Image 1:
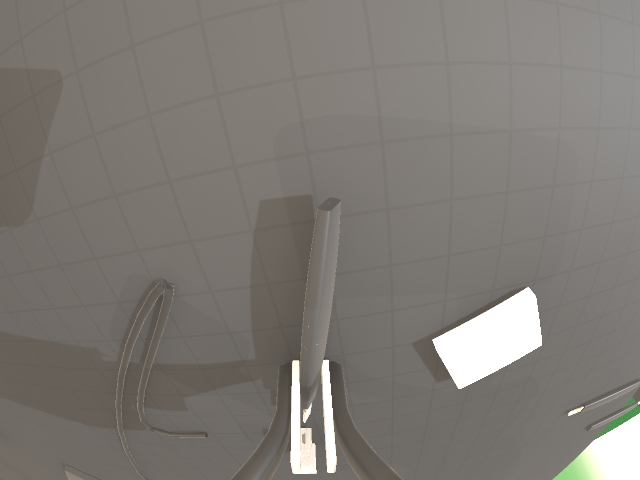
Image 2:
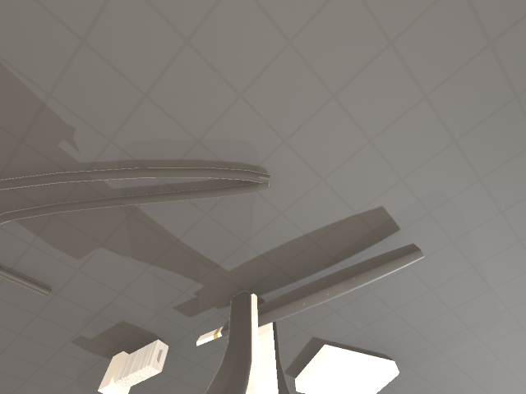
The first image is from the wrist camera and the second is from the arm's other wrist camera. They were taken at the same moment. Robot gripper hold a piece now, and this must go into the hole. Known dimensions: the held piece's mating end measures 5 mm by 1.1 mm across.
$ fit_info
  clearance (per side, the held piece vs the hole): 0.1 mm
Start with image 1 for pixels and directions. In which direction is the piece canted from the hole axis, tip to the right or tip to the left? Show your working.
Tip at (306, 417)
50 mm back along its center line: (317, 318)
If it were straight, that would be at (300, 318)
The difference has a component of 16.5 px to the right
At about 4.01 px/mm, that's 16.5 / 4.01 = 4.1 mm
Its back end leans asin(4.1 / 50) = 5° that way, so its tip points to the left
Answer: left
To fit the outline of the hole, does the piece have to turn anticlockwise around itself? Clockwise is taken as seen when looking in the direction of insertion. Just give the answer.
yes
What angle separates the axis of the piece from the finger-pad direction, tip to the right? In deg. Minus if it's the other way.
-5
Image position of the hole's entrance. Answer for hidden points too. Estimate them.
(303, 438)
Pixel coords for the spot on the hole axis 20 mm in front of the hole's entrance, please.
(301, 414)
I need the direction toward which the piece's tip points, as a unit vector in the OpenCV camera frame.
[-0.08, 0.86, 0.50]
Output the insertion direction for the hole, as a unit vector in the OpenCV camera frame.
[0.00, 0.87, 0.50]
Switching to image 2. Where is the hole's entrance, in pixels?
(159, 355)
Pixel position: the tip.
(199, 340)
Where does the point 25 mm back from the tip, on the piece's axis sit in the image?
(257, 316)
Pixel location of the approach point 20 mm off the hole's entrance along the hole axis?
(198, 335)
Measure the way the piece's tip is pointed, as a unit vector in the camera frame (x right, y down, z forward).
[-0.86, 0.46, 0.24]
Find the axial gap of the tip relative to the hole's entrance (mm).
19.1
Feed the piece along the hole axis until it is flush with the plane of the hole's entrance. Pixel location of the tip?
(161, 358)
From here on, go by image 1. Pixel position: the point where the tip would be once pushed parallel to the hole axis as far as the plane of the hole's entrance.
(307, 439)
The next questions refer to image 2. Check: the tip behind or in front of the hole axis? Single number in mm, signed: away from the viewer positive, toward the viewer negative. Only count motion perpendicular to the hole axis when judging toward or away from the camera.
0.6
